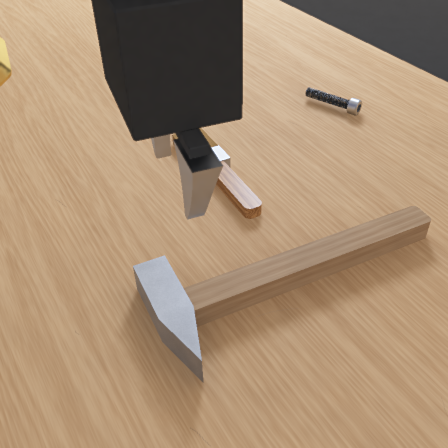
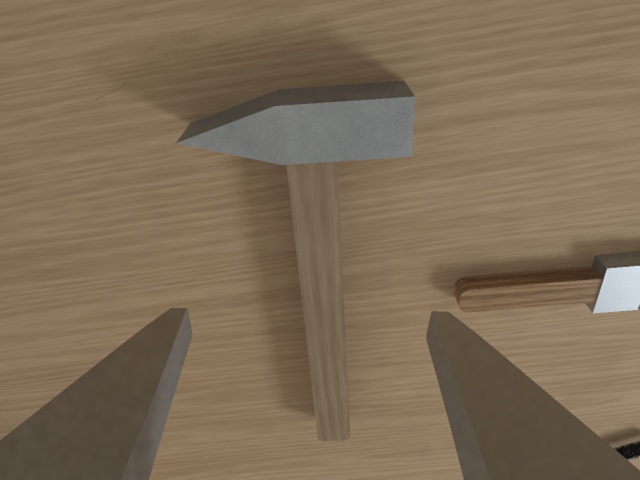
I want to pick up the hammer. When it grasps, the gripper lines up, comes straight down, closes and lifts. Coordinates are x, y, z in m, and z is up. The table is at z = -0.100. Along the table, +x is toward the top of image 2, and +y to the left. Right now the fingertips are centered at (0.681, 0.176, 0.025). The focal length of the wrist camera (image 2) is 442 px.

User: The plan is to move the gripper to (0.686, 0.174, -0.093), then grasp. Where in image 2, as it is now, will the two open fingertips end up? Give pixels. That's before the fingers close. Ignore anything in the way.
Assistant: (250, 139) and (380, 142)

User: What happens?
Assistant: A finger hits the hammer on the way in.
